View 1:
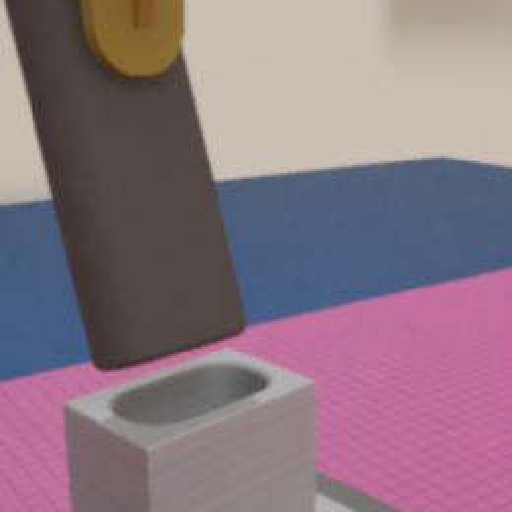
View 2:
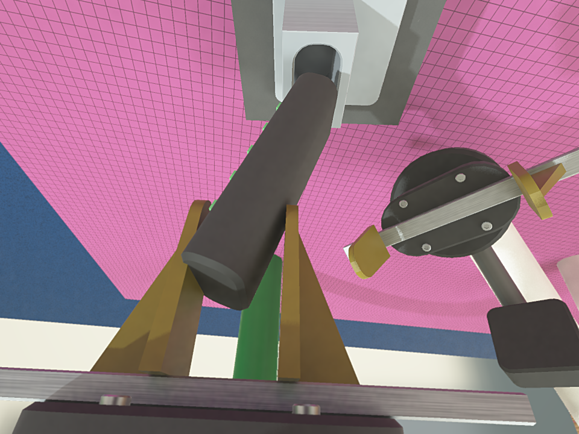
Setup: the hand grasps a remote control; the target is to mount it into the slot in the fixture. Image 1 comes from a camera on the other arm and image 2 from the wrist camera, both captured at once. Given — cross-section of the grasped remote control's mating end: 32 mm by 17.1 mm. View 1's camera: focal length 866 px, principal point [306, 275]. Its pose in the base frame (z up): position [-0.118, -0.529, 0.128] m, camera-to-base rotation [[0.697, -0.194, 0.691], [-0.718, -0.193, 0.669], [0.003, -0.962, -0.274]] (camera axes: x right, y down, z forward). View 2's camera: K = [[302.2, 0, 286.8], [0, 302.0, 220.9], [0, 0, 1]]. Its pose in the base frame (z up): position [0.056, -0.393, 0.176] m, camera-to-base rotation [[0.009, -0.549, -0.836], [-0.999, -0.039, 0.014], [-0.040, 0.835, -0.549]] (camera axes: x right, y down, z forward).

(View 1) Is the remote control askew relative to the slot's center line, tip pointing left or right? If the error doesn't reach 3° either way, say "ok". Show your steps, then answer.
Tip at [174, 351]
50 mm back along its center line: [114, 99]
If it were straight, that would be at [164, 89]
The difference has a component of 53.0 px left
At about 5.48 px/mm, that's 53.0 / 5.48 = 9.7 mm
Its back end leans asin(9.7 / 50) = 11° that way, so its tip points right
So: right

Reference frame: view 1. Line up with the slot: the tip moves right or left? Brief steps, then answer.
Tip at [174, 351], slot at [193, 391]
Gap along the axis ≈ 9.5 mm
Pushed straight in, it lands at [176, 396]
Its miss has a component of 16.7 px left
Scale that way ≈ 5.08 px/mm
Offset = 16.7 / 5.08 = 3.3 mm
So: right

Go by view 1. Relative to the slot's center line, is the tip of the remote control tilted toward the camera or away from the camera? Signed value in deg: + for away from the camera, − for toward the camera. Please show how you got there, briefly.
If it were straight, the remote control would be seen about 69° from end-on
It's seen about 85° from end-on
Its back end leans 85 - 69 = 16° away from the camera, so its tip points toward the camera
So: -16

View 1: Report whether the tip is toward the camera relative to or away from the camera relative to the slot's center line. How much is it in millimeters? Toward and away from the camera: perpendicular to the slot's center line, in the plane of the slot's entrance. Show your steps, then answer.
View 1: tip at [174, 351], slot at [193, 391]
View 2: tip at [314, 109], slot at [315, 86]
Let g be the gap along the axis, d the offset away from view 1's camera, and s the offset to the right in view 1
s ≈ -3.3 mm
In view 1 it looks 7.7 mm out along the axis: 0.92 g + 0.4 d = 7.7
In view 2 it looks 8.5 mm out along the axis: 0.54 g - 0.58 d - 0.61 s = 8.5
Solving: g = 9.4 mm, d = -2.4 mm
So: 2.4 mm toward
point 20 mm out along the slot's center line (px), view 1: [189, 295]
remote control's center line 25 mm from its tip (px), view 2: [292, 148]
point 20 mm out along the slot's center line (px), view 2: [315, 117]
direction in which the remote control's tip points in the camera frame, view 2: [0.37, -0.77, 0.52]
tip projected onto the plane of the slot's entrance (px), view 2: [314, 95]

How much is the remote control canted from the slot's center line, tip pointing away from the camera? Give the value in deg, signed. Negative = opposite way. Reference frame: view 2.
+2

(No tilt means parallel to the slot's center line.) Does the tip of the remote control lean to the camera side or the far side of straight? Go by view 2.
It leans to the far side, by 2°.
